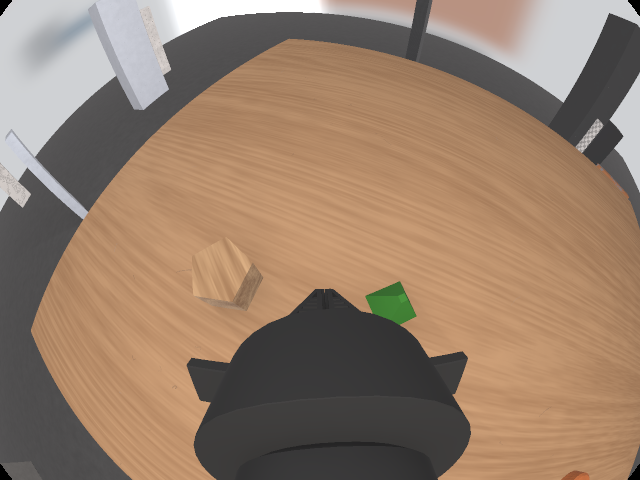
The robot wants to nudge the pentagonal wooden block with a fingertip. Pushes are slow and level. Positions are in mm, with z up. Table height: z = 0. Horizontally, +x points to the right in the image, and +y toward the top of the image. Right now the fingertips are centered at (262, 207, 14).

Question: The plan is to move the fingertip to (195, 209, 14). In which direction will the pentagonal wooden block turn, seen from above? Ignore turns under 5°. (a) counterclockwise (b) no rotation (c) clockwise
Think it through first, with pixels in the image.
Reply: The push goes from (324, 296) to (232, 291).
In the image, it goes mostly left.
The center of mass is at (226, 277).
The push's line passes below the center of mass.
Pushing left, below the center of mass, turns it clockwise.
Answer: c

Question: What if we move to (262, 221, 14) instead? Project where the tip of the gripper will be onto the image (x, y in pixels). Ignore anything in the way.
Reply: (324, 277)
